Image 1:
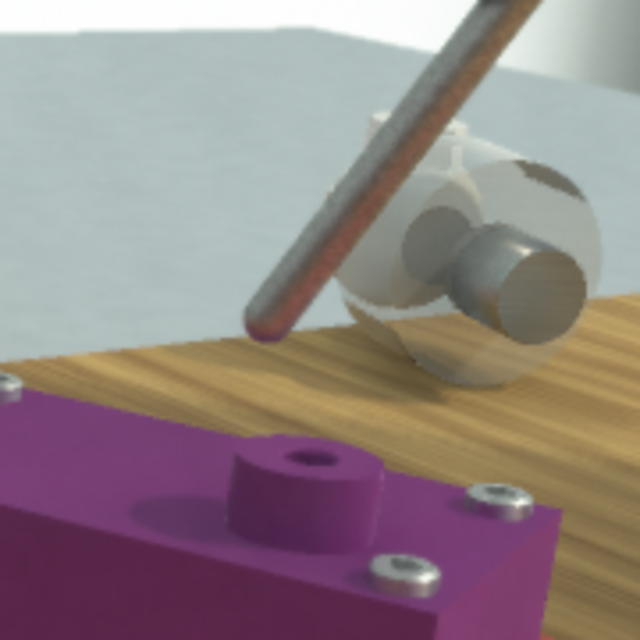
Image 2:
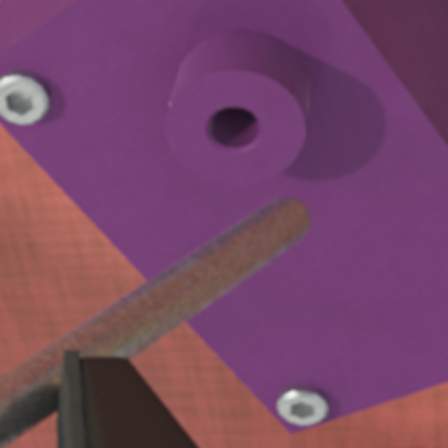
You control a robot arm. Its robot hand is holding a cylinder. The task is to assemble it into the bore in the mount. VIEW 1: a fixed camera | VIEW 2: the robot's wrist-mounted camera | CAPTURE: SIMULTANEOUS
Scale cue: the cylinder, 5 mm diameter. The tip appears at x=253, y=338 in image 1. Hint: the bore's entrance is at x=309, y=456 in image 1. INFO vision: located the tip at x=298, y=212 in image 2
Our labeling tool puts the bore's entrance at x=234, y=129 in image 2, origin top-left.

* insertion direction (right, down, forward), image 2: [0.27, -0.72, 0.63]
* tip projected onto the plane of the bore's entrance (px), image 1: x=236, y=457
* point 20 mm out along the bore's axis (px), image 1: x=338, y=259
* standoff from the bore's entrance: 12.2 mm
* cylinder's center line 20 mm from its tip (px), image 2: x=182, y=290
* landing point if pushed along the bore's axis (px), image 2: x=308, y=140
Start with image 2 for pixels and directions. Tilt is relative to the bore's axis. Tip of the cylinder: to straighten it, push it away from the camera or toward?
Toward
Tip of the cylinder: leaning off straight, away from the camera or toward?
Away
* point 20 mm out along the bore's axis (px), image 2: x=208, y=250
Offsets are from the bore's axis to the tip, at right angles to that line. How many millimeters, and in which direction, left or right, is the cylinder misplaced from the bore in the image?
7.9 mm, right
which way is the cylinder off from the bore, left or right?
right
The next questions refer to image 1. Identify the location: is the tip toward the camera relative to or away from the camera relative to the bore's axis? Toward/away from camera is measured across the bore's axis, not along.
toward
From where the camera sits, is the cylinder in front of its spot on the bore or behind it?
in front
